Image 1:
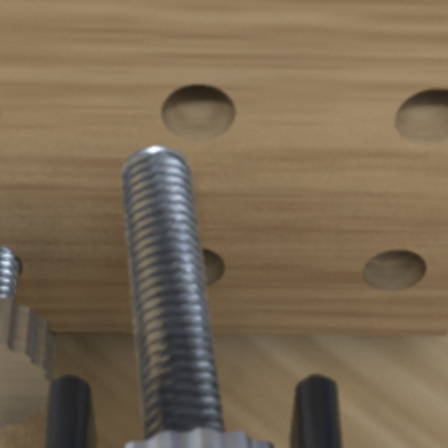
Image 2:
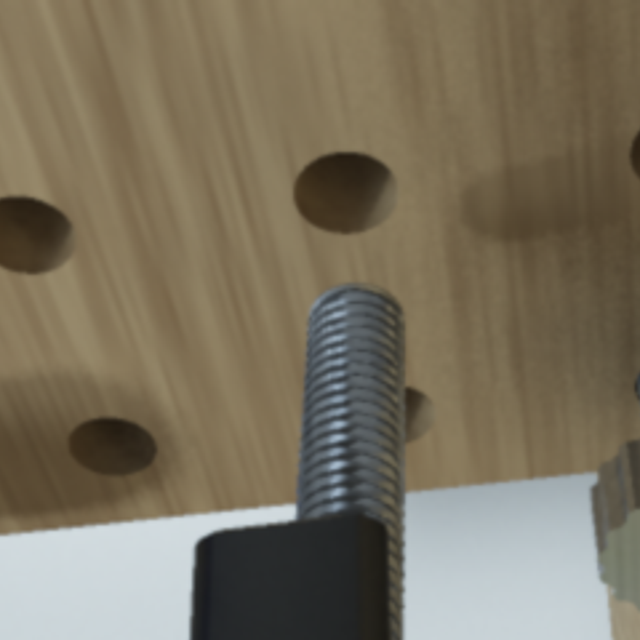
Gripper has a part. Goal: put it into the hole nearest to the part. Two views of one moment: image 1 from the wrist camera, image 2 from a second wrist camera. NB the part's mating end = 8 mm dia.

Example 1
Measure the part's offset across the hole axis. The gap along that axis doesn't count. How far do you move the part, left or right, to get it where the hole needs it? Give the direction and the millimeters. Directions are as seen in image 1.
5 mm right
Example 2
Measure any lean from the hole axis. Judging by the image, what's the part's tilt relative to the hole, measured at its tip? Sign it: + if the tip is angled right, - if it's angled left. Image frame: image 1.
-5.1°
